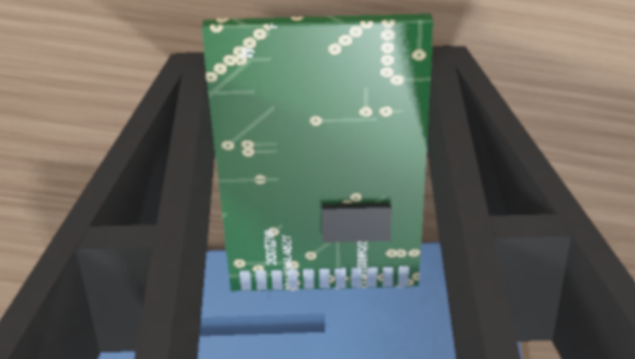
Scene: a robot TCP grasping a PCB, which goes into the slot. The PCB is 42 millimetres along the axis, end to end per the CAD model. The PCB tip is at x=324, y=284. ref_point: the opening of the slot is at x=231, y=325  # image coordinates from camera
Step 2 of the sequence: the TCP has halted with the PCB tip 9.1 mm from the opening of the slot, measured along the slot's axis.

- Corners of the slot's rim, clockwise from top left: x=140, y=319, x=325, y=313, x=325, y=332, x=137, y=338
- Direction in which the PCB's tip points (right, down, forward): [0.02, 0.82, 0.58]
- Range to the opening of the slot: 14.3 cm
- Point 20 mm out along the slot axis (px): x=212, y=243
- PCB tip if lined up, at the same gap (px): x=223, y=290
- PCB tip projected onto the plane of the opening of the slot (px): x=328, y=320
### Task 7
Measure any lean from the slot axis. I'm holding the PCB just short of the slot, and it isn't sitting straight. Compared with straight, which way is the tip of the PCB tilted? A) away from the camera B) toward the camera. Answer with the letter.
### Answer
B
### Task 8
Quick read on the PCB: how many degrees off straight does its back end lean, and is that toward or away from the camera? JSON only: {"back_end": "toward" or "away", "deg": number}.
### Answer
{"back_end": "away", "deg": 8}
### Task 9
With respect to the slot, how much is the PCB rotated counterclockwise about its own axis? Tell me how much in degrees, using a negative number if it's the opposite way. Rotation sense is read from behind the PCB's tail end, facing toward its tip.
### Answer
+1
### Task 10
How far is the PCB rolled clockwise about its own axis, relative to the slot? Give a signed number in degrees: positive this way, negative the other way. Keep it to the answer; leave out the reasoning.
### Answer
-1
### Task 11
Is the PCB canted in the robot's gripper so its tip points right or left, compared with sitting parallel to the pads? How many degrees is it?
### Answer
0°
